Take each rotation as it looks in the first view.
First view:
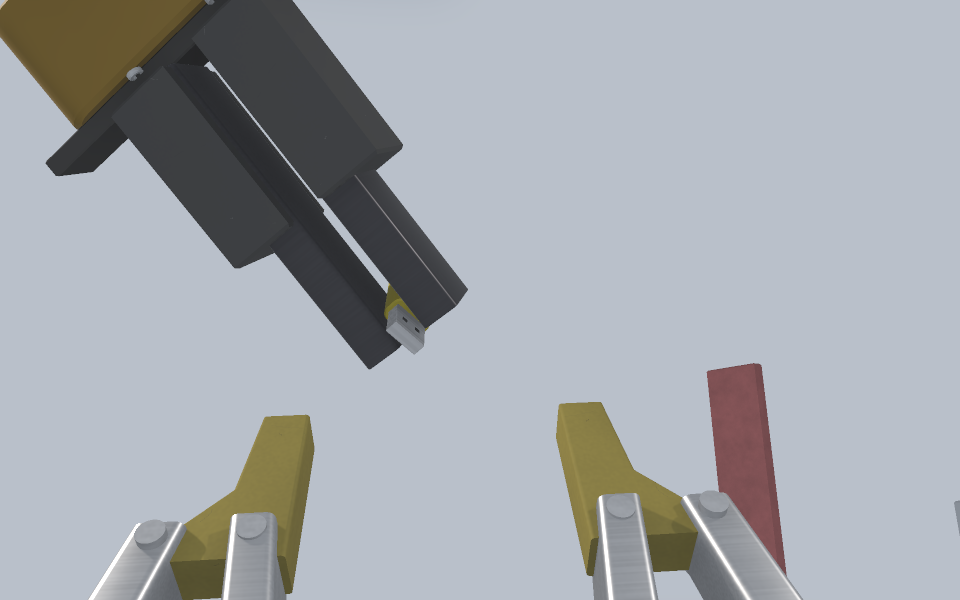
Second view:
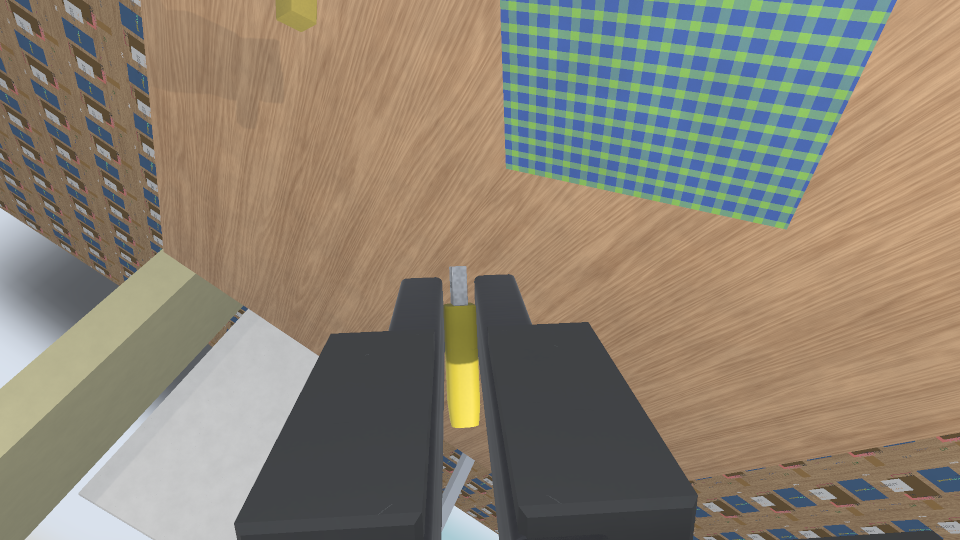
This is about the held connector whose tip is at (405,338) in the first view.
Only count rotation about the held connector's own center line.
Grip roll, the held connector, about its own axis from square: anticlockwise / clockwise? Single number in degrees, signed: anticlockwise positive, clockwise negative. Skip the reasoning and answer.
5
